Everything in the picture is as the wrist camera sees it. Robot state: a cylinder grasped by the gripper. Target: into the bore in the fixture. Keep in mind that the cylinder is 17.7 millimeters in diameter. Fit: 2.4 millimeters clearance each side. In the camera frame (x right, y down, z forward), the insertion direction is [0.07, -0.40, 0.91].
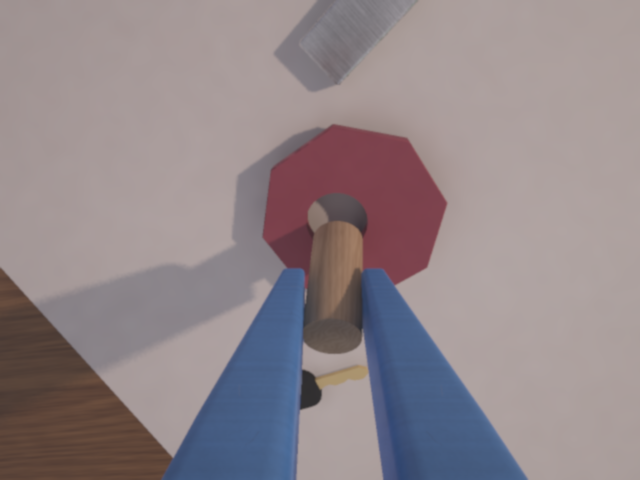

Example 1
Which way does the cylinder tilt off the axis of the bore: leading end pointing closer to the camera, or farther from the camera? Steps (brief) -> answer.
If it were straight, the cylinder would be seen about 24° from end-on
It's seen about 42° from end-on
Its tail end leans 42 - 24 = 18° farther from the camera, so its leading end points closer to the camera
Answer: Closer
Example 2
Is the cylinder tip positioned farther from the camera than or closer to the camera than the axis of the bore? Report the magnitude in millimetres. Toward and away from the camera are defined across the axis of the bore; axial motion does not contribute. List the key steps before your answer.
Leading end at (337, 239), bore at (336, 222)
Gap along the axis ≈ 3.0 mm
Pushed straight in, it lands at (338, 236)
Its miss has a component of 13.9 px farther from the camera
Scale that way ≈ 2.51 px/mm
Offset = 13.9 / 2.51 = 5.5 mm
Answer: 5.5 mm farther
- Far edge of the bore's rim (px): (334, 250)
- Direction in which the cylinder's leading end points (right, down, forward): [0.07, -0.67, 0.74]
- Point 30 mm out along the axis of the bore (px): (333, 259)
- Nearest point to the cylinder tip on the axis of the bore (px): (336, 225)
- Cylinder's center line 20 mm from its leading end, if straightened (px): (336, 264)
